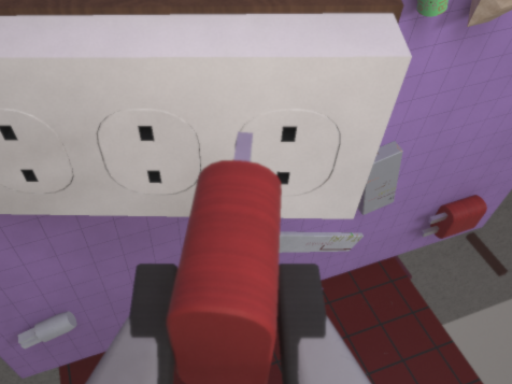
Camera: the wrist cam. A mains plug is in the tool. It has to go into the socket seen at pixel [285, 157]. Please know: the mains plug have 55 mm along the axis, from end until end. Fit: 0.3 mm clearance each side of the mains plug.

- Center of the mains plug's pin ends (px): (244, 169)
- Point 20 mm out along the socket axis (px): (289, 203)
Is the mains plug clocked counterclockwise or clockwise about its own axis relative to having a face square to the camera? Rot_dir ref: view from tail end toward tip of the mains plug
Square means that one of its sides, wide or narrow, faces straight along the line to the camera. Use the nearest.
Counterclockwise
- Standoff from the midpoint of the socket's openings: 22.1 mm
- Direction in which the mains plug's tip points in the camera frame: [0.14, -0.72, 0.68]
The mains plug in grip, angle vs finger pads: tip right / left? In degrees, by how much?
Right, 7°
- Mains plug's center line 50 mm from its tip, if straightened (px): (246, 342)
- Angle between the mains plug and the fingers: 8°
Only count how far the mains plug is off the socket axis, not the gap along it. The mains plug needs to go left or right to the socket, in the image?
Right
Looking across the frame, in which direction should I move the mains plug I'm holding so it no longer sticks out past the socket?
To the right.
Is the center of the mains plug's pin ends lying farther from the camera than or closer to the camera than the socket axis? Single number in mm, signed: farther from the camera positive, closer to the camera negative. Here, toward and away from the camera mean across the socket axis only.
-19.6
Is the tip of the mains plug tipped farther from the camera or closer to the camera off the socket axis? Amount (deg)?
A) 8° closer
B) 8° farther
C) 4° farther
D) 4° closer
C
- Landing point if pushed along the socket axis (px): (243, 117)
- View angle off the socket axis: 47°
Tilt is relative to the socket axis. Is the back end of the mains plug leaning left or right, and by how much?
Left, 5°
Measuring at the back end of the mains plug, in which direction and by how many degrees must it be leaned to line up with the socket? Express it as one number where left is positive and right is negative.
-5°
